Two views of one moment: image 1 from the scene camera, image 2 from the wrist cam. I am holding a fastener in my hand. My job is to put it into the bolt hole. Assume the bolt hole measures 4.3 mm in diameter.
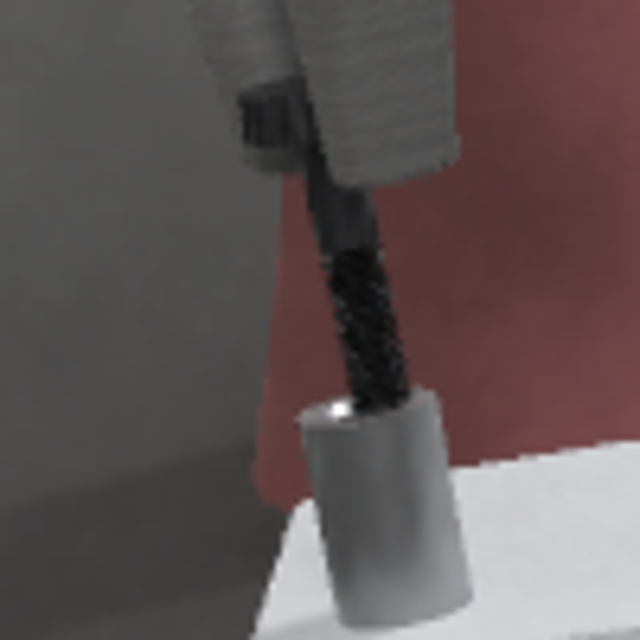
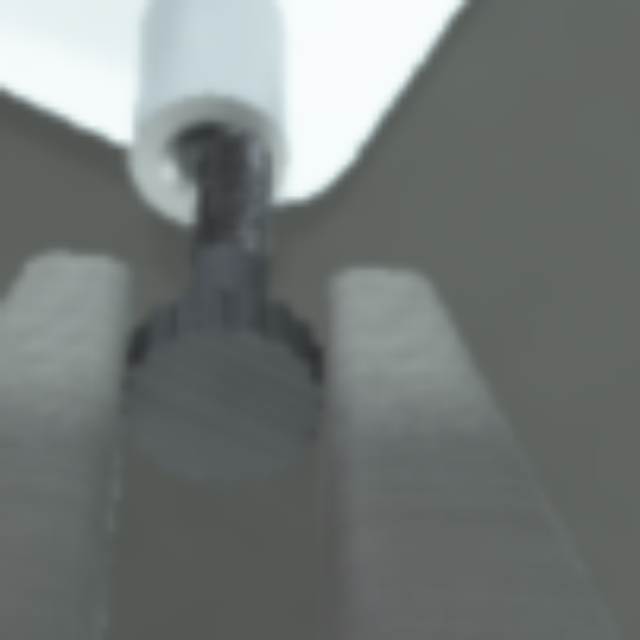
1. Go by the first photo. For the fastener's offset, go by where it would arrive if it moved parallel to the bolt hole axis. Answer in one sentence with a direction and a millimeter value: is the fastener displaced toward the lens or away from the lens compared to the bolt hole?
It is displaced 1.0 mm toward the lens.
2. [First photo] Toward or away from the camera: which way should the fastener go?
Away from the camera
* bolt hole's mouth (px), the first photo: (367, 407)
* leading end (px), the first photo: (382, 404)
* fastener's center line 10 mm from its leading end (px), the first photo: (349, 245)
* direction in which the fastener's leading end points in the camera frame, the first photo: [0.16, 0.94, 0.29]
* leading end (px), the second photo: (235, 156)
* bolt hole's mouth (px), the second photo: (210, 161)
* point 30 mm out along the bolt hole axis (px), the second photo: (200, 561)
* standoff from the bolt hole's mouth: 0.2 mm
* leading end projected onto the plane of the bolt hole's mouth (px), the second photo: (235, 154)
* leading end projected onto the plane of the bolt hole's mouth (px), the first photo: (383, 408)
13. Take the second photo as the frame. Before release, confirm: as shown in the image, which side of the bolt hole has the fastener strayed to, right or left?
Right
